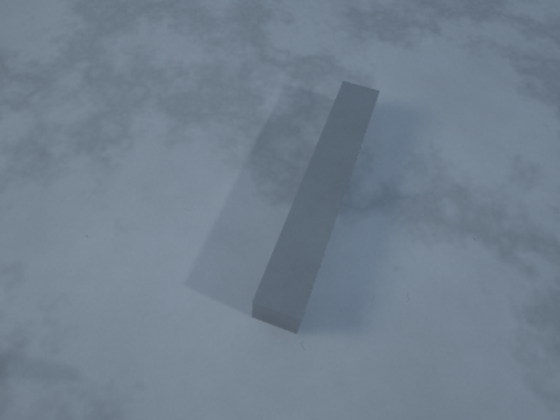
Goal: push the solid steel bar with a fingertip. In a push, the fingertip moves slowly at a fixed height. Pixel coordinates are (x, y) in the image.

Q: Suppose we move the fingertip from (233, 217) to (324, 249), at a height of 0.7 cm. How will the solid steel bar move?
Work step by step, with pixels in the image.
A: In the image, it goes mostly right.
The center of mass is at (322, 192).
The push's line passes below the center of mass.
Pushing right, below the center of mass, turns it counterclockwise.
Answer: It slides, and turns counterclockwise by about 20° (seen from above).
